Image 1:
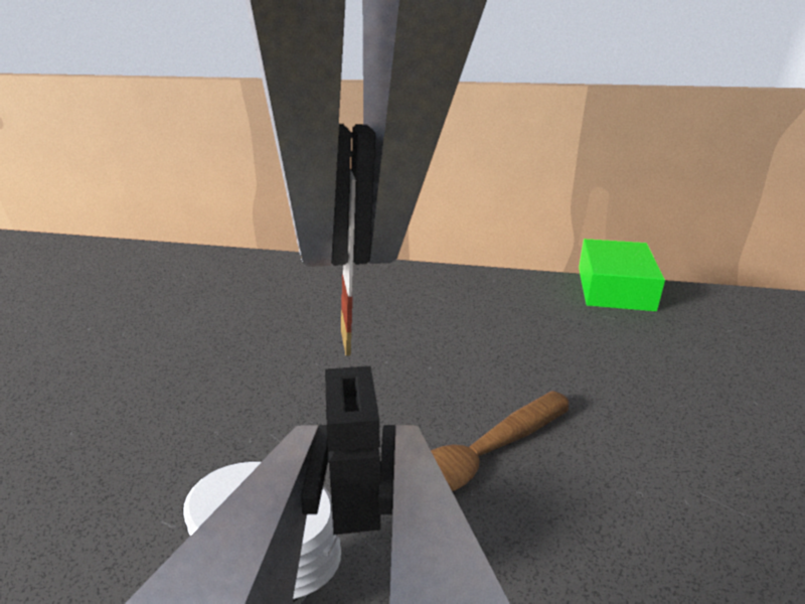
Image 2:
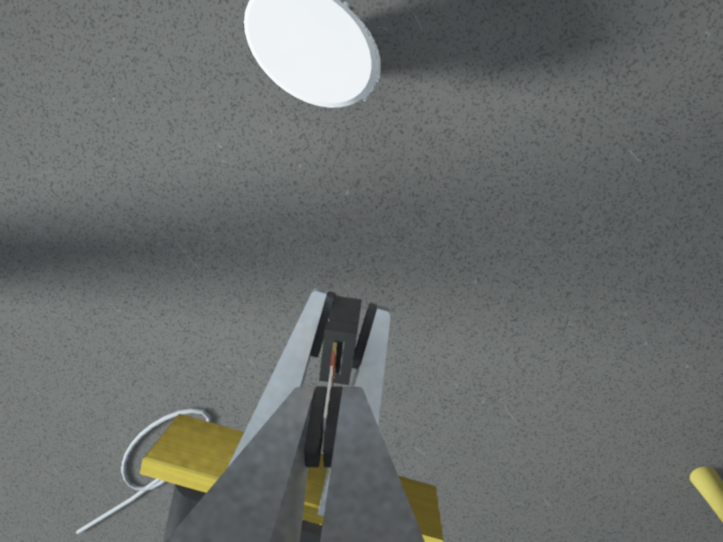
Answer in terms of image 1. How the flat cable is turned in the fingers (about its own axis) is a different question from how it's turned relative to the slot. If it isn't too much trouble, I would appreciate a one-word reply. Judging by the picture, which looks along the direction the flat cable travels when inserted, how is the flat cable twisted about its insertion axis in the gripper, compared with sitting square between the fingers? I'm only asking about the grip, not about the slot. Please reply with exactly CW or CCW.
CW
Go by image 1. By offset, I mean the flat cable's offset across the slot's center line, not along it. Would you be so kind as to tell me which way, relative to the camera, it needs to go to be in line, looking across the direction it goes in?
Toward the camera
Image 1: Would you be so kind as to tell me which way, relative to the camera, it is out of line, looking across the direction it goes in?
Away from the camera
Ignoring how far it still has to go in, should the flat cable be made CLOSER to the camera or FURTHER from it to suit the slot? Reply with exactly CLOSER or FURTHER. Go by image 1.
CLOSER
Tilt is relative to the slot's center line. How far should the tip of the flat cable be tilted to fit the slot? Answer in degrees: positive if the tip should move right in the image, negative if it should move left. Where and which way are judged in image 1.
+3°
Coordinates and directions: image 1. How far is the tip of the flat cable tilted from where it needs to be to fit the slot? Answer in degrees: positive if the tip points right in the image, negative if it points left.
-3°
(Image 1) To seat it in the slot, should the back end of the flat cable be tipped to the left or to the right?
left
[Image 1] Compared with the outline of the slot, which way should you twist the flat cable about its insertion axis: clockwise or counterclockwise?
Twist it clockwise.
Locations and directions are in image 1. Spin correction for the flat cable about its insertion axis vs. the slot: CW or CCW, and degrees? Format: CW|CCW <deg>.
CW 3
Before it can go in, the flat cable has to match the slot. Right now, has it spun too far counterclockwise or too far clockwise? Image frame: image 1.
counterclockwise
